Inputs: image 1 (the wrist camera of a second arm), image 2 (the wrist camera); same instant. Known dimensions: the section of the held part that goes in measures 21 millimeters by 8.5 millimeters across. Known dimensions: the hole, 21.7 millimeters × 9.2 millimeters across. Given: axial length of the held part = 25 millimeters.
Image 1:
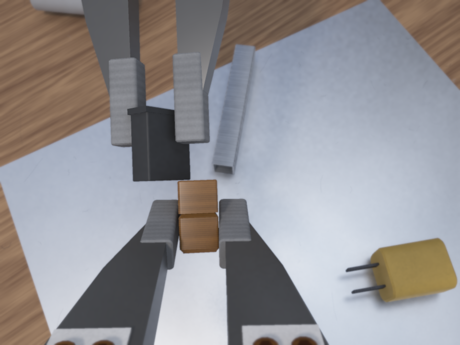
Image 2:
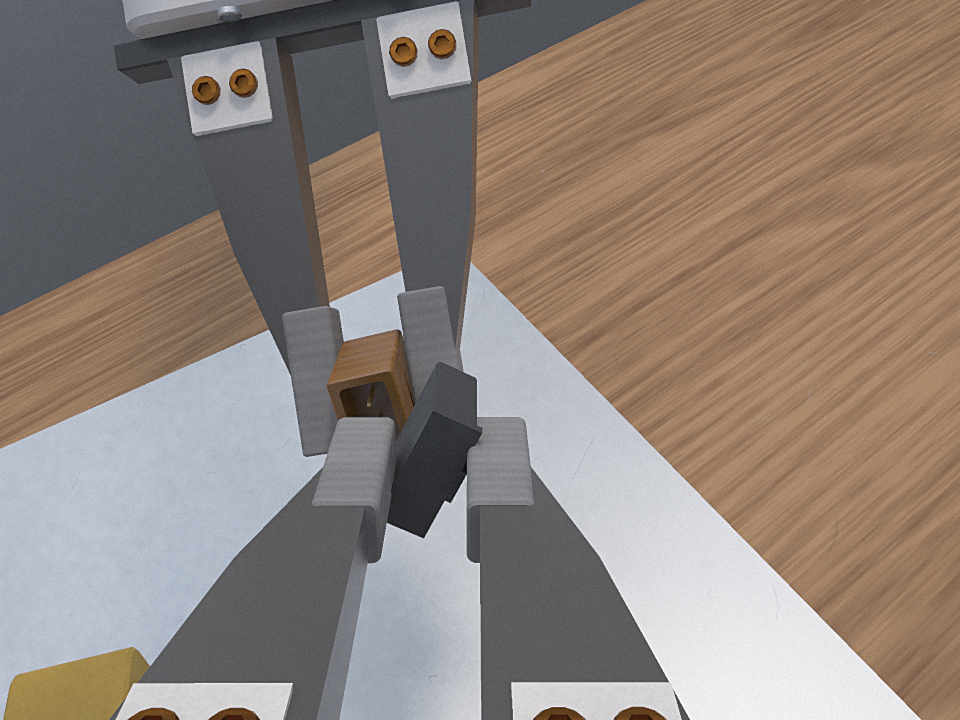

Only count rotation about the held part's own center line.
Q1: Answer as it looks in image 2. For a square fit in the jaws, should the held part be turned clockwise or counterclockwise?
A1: counterclockwise
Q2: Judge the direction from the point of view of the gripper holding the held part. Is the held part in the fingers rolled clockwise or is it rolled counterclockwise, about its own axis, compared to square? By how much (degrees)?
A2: clockwise, 26.6 deg
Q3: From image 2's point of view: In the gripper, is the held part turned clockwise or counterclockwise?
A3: clockwise
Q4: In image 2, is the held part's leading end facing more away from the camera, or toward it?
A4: away
